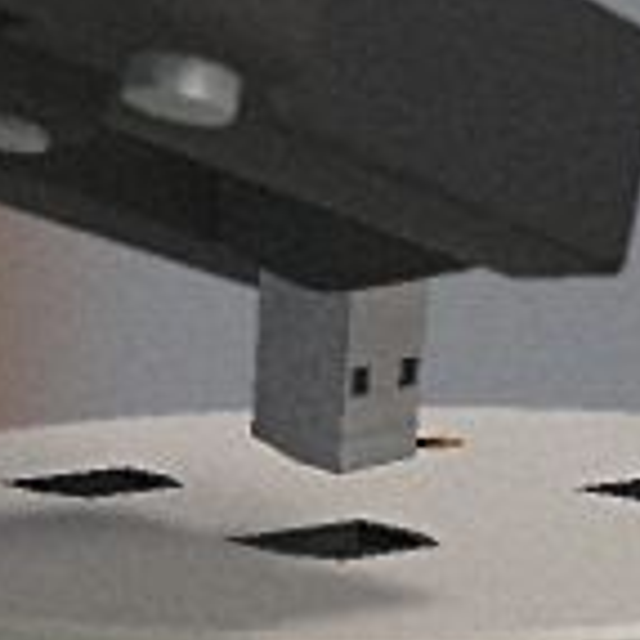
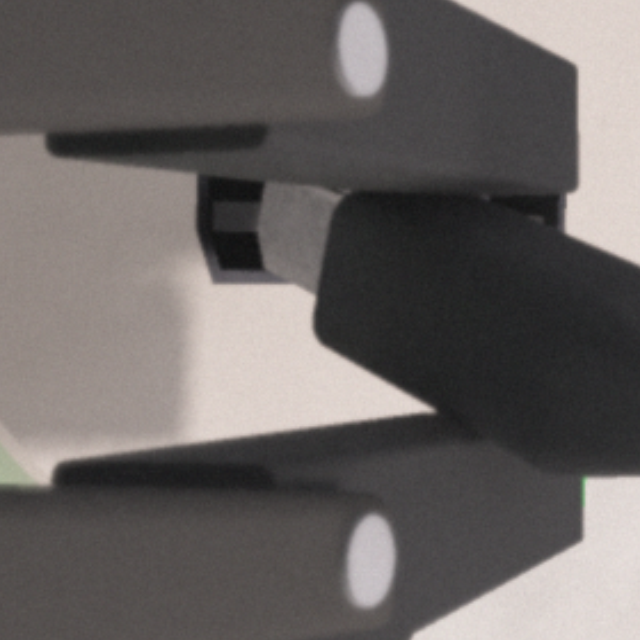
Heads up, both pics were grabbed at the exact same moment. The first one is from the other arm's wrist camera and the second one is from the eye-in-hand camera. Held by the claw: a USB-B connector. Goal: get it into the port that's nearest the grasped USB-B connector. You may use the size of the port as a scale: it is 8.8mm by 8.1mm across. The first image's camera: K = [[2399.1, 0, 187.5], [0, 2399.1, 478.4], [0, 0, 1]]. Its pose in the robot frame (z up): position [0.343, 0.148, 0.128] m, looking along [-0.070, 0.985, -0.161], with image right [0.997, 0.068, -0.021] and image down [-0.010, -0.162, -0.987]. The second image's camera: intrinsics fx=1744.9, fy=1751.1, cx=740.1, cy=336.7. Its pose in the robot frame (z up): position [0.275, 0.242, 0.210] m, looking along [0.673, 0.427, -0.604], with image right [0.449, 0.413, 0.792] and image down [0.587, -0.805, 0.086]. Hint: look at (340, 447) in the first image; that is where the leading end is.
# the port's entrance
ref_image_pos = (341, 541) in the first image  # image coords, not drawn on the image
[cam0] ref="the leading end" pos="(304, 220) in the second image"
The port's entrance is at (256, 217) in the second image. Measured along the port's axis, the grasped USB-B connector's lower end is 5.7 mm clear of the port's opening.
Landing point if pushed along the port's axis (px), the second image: (256, 217)

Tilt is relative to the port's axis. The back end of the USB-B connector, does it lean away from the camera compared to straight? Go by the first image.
No

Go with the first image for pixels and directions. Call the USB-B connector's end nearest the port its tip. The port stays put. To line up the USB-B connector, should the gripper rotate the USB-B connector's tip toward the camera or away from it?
Rotate the tip 13° toward the camera.
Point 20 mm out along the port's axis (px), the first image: (337, 207)
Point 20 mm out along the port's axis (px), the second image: (437, 231)
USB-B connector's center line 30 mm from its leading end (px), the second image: (567, 351)
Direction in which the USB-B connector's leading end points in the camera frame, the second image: [-0.71, -0.31, 0.63]
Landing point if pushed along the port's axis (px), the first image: (341, 541)

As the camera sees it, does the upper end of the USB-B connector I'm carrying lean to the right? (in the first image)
Yes

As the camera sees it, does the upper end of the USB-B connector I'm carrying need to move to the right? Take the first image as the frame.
No
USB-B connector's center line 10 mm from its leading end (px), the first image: (351, 288)
